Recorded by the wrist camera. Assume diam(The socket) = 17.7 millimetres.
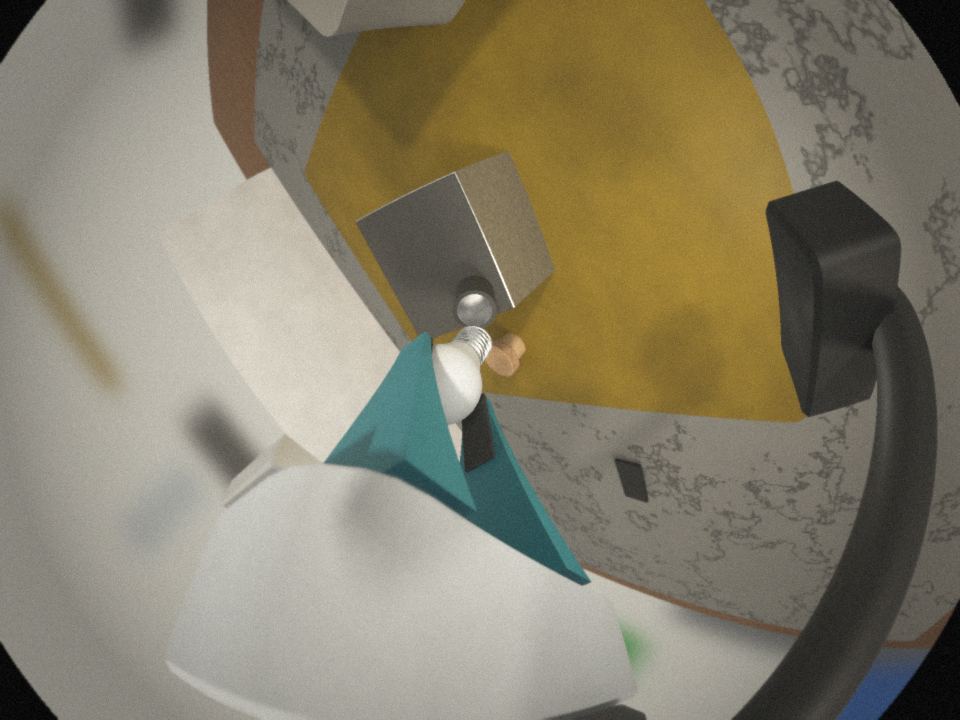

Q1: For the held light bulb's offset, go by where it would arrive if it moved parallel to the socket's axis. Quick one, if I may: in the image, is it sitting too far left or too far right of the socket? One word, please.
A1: right

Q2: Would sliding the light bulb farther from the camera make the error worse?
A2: Yes

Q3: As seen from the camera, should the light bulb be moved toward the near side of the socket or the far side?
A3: near

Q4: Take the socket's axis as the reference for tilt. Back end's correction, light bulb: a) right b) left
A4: a

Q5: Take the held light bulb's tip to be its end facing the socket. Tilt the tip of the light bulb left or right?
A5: Left
